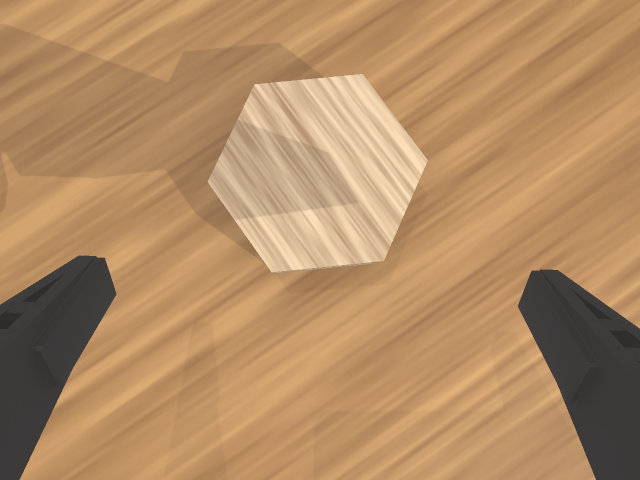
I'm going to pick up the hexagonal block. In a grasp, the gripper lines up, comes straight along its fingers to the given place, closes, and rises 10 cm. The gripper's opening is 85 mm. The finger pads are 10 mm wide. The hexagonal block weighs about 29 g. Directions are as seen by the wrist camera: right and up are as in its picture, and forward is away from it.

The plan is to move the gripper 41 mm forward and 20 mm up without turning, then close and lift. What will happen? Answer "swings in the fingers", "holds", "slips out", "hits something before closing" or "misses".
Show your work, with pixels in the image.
Open fingertips: (176, 198) and (459, 207)
Their height above the table: 10 mm
Way in: clear.
The fingers overlap it by 16 mm from their tips.
Width at the pads: 57 mm
Once gripped, the pads press on it about 30° from head-on.
Weight: about 29 g
Center of mass: (318, 178)
The pads can hold that.
Answer: holds
